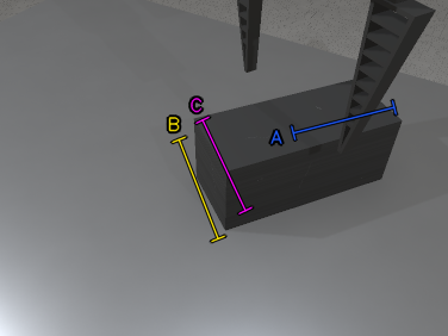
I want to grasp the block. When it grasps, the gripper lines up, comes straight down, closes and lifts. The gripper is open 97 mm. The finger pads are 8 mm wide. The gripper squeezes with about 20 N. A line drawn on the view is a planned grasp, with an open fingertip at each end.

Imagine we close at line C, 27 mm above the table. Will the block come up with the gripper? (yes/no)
yes
